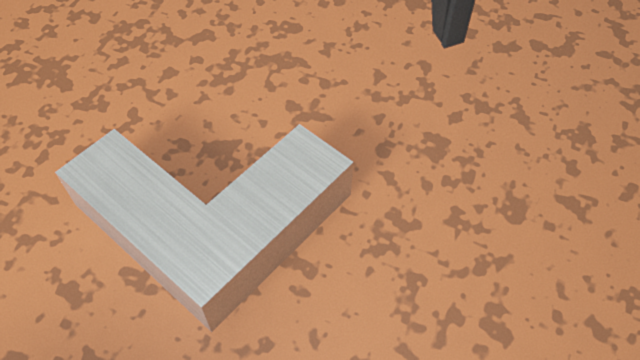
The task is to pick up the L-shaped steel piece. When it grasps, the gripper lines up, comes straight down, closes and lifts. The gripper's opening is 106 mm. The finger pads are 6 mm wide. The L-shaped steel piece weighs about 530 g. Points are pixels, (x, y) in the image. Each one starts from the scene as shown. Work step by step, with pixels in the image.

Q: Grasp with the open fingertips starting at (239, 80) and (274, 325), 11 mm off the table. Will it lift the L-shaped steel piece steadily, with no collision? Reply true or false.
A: Way in: clear.
The fingers overlap it by 11 mm from their tips.
Width at the pads: 39 mm
Once gripped, the pads press on it about 25° from head-on.
Weight: about 530 g
Center of mass: (208, 215), 19 mm horizontally from the middle of where it's gripped
That's more twist than the pads can resist.
Answer: false

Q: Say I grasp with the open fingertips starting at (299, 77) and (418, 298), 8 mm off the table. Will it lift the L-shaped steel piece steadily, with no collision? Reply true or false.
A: Way in: clear.
The fingers overlap it by 13 mm from their tips.
They meet a corner or a slope.
That's too steep for friction to hold.
Answer: false
